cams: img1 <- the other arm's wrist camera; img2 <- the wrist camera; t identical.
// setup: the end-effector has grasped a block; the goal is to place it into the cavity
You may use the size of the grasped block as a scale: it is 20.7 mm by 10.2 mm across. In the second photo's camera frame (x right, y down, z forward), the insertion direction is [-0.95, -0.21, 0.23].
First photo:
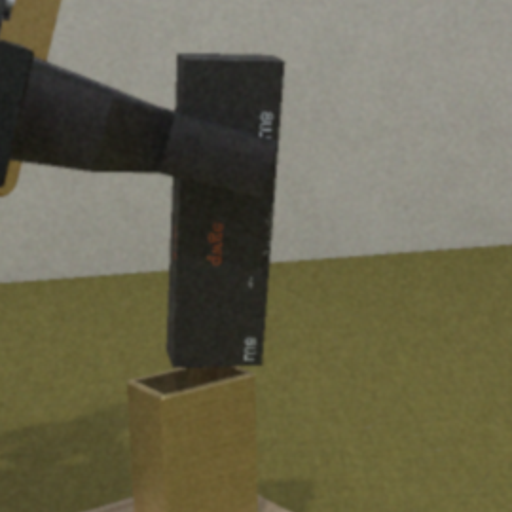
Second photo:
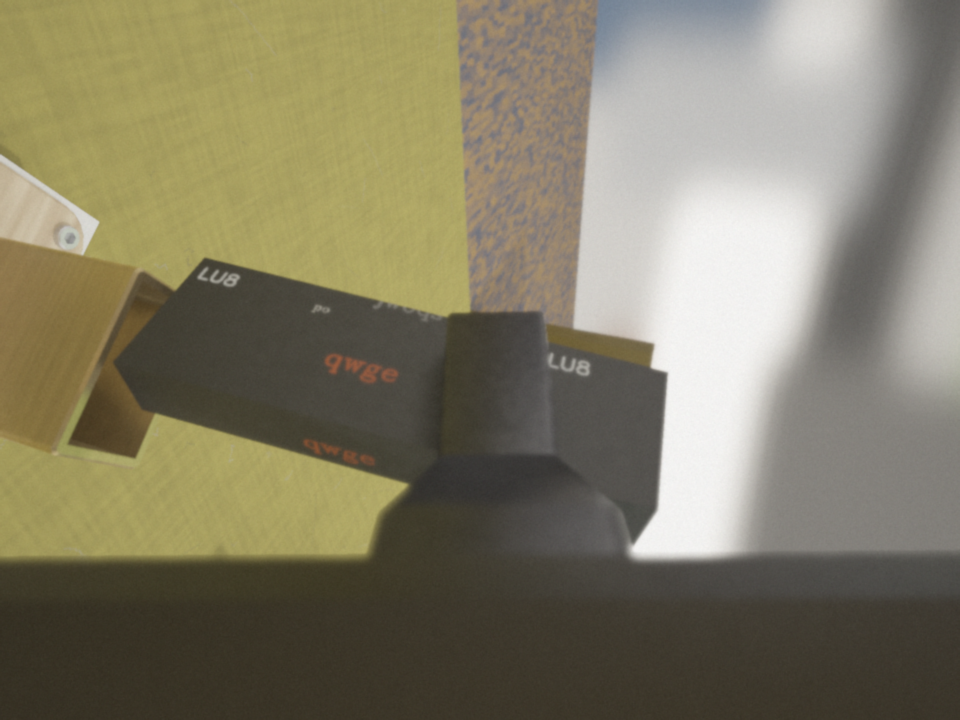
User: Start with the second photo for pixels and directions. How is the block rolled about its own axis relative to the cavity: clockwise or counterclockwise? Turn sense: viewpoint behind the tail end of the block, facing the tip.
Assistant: Clockwise

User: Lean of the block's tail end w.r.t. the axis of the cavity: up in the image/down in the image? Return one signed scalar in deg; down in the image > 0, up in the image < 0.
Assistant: 0

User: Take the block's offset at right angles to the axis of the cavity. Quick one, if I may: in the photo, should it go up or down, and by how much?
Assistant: Down, 7 mm

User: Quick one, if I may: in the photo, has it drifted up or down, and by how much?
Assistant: Up, 7 mm

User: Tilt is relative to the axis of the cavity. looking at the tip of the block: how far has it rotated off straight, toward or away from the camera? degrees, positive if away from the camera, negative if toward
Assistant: -7°

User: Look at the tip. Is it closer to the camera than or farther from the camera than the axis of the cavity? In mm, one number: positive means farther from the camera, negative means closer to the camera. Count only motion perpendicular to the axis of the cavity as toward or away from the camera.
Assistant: 0
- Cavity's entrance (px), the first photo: (191, 377)
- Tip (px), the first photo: (213, 358)
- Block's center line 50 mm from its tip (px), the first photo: (225, 141)
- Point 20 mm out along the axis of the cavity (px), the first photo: (187, 291)
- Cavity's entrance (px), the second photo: (139, 372)
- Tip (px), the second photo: (173, 331)
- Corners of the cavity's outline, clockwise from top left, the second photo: (142, 280), (197, 314), (135, 459), (66, 444)
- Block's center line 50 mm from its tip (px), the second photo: (519, 421)
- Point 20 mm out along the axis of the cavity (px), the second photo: (263, 406)
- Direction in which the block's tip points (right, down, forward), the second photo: [-0.96, -0.24, 0.11]
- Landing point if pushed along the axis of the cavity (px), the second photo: (156, 326)
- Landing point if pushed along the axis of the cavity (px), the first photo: (214, 370)

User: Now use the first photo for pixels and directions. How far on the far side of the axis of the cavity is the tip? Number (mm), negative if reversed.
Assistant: 4

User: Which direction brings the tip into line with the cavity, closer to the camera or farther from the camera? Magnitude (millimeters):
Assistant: Closer, 4 mm
